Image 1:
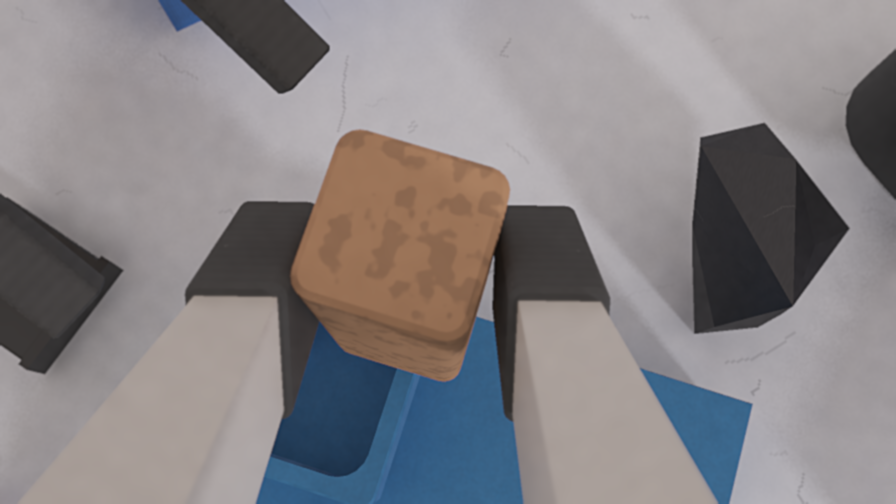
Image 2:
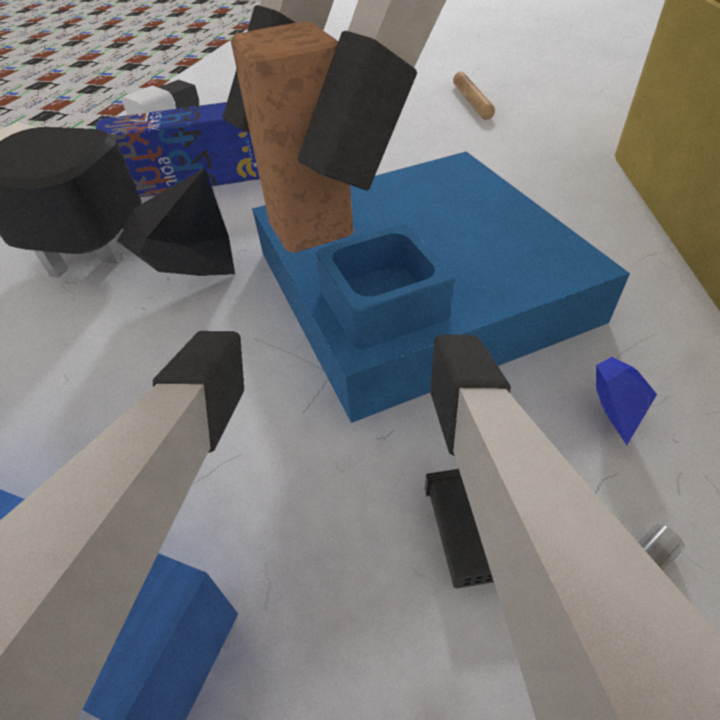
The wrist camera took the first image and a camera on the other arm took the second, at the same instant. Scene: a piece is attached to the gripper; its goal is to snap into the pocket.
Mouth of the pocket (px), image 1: (311, 387)
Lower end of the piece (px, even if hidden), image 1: (413, 307)
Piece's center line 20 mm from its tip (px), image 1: (409, 279)
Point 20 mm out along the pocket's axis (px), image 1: (290, 374)
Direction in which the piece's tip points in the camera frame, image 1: [-0.01, 0.23, 0.97]
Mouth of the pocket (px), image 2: (382, 263)
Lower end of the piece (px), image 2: (310, 228)
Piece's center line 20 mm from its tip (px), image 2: (300, 154)
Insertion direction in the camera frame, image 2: [0.05, 0.67, 0.74]
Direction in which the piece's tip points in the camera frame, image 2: [0.05, 0.67, 0.74]
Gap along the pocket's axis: 8.9 mm
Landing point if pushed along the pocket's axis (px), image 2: (314, 255)
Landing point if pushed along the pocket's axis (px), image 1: (414, 316)
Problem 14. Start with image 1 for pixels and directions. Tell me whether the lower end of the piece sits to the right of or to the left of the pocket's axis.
Right
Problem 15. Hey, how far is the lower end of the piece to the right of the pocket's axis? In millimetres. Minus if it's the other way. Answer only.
15.8
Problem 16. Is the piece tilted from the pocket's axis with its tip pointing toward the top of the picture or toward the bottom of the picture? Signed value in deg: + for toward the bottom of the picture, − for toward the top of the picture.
0
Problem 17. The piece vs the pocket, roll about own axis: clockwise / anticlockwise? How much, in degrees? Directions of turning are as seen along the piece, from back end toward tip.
1 degree anticlockwise
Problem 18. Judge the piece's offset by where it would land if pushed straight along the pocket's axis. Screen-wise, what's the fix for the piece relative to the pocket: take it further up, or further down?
Take it further down on the screen.
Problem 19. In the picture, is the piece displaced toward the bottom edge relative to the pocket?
No
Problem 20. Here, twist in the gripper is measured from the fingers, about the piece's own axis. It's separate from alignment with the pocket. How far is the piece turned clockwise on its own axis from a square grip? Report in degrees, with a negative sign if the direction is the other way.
16
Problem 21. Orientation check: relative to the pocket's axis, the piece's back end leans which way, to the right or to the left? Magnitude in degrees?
0 degrees
